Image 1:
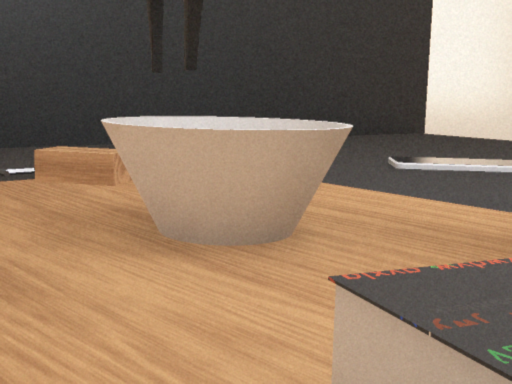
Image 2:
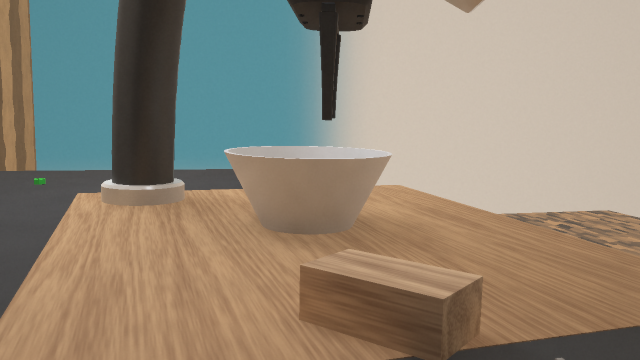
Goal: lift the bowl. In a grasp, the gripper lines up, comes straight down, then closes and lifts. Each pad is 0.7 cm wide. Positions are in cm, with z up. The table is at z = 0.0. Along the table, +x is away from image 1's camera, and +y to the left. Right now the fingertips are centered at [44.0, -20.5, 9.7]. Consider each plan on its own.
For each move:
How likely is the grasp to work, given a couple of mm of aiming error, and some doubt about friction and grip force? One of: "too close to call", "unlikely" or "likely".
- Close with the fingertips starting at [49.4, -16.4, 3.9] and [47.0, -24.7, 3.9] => unlikely
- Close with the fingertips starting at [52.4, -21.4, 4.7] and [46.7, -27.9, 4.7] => unlikely
